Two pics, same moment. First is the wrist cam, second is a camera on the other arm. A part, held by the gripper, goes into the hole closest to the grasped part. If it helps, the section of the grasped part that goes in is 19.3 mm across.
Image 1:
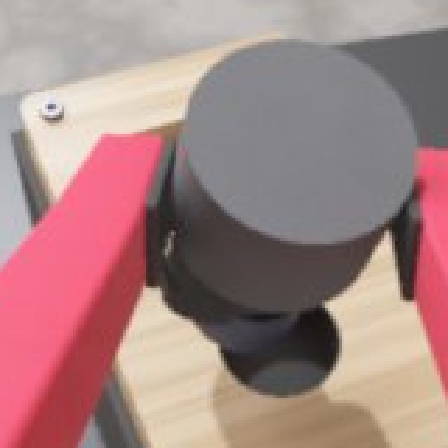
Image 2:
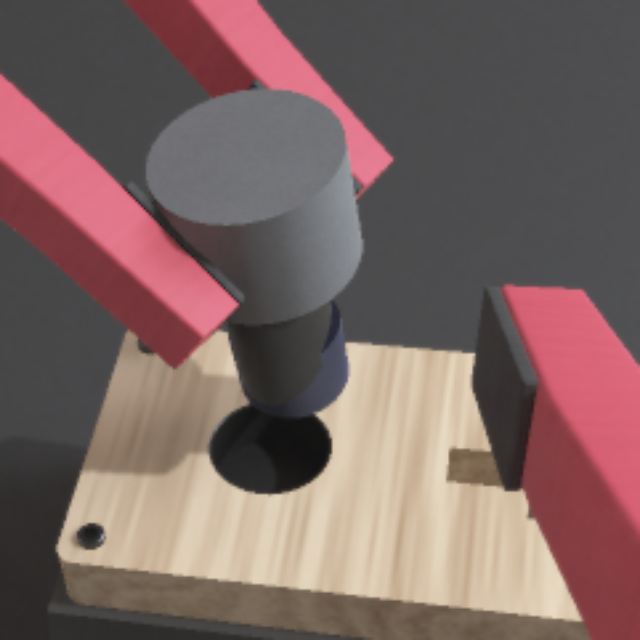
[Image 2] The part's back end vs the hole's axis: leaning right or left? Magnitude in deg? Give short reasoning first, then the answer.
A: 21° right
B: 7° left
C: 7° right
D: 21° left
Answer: Tip at [295, 378]
50 mm back along its center line: [245, 158]
If it were straight, that would be at [288, 146]
The difference has a component of 42.8 px left
At about 6.72 px/mm, that's 42.8 / 6.72 = 6.4 mm
Its back end leans asin(6.4 / 50) = 7° that way, so its tip points right
Final answer: B
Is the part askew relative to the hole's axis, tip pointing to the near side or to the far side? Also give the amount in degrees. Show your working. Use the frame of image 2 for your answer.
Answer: If it were straight, the part would be seen about 44° from end-on
It's seen about 42° from end-on
Its back end leans 44 - 42 = 2° to the near side, so its tip points to the far side
Final answer: far side, 2°
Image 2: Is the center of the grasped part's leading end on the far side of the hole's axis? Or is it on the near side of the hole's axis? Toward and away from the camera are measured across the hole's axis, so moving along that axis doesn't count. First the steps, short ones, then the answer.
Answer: Image 2: tip at [295, 378], hole at [270, 446]
Image 1: tip at [241, 301], hole at [279, 340]
Let g be the gap along the axis, d the offset away from image 2's camera, and s the offset to the right in image 2
s ≈ 5.1 mm
In image 2 it looks 11.7 mm out along the axis: 0.66 g + 0.76 d - 0.01 s = 11.7
In image 1 it looks 5.2 mm out along the axis: 0.47 g - 0.61 d + 0.64 s = 5.2
Solving: g = 11.4 mm, d = 5.6 mm
Final answer: far side
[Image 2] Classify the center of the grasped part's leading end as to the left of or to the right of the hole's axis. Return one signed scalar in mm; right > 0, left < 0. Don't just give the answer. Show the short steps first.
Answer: Tip at [295, 378], hole at [270, 446]
Gap along the axis ≈ 11.5 mm
Pushed straight in, it lands at [297, 422]
Its miss has a component of 27.9 px right
Scale that way ≈ 5.52 px/mm
Offset = 27.9 / 5.52 = 5.1 mm
Final answer: 5.1
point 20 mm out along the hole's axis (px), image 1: [290, 283]
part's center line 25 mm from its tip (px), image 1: [267, 232]
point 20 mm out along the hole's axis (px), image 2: [266, 369]
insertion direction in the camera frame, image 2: [0.05, 0.64, 0.77]
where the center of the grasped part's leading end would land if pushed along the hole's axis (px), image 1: [238, 333]
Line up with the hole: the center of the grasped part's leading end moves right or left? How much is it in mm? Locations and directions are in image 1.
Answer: right, 7.5 mm
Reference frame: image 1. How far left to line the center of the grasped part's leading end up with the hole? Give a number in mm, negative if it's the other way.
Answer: -7.5
